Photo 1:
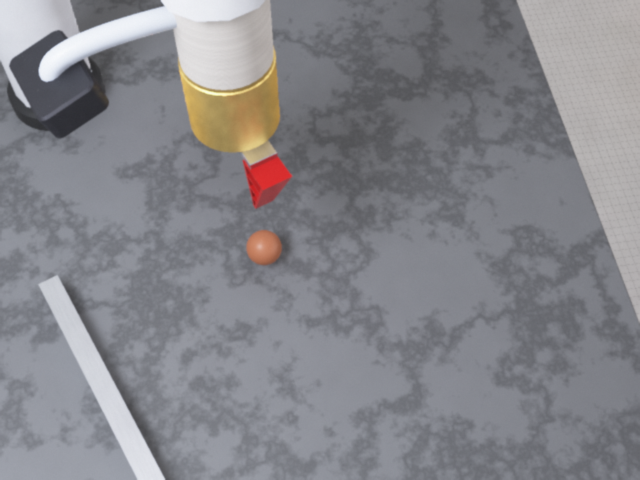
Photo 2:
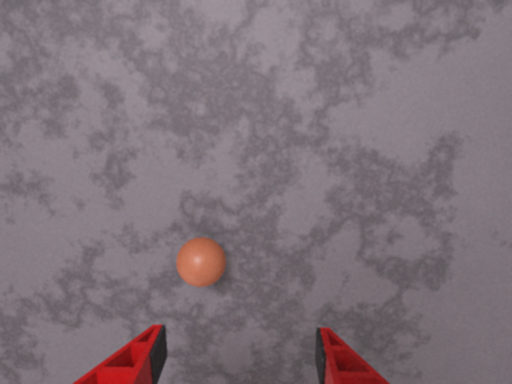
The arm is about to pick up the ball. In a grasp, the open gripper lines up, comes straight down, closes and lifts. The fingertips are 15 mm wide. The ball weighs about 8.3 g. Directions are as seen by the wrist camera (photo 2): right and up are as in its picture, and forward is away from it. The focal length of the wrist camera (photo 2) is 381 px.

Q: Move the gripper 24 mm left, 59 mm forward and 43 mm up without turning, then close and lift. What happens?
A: The fingers miss it, and close on air.

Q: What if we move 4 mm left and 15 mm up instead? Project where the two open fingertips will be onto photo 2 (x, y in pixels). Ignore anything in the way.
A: [156, 306] and [304, 308]

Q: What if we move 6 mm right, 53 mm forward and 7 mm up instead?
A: [198, 290] and [310, 292]

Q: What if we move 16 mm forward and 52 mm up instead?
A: [174, 215] and [310, 216]

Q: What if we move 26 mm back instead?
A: [150, 368] and [326, 371]
